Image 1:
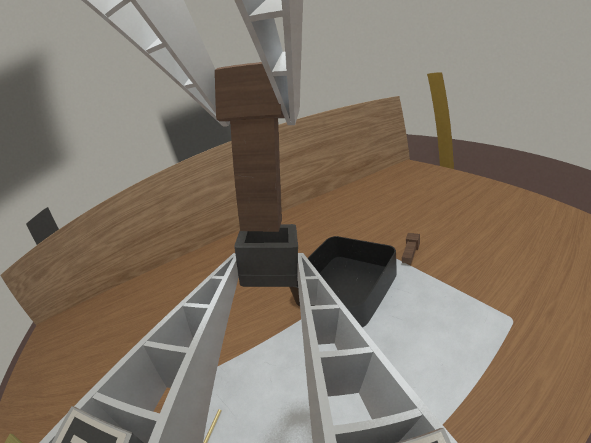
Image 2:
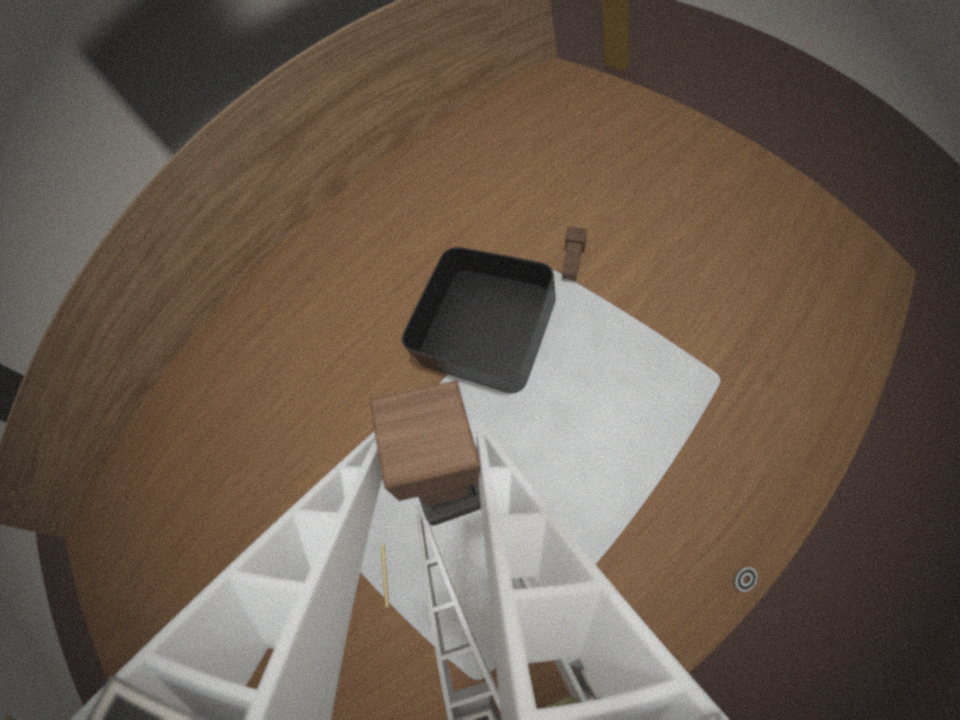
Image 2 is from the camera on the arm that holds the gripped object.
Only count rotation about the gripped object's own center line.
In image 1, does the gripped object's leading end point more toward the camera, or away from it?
Away

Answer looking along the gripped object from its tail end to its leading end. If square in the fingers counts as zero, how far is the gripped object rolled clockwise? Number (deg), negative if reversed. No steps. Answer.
-13

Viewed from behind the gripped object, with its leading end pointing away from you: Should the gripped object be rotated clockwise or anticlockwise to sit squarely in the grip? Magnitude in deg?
Clockwise, 13°

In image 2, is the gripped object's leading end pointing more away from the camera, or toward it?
Away

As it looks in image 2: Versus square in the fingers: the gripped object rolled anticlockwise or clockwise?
Anticlockwise
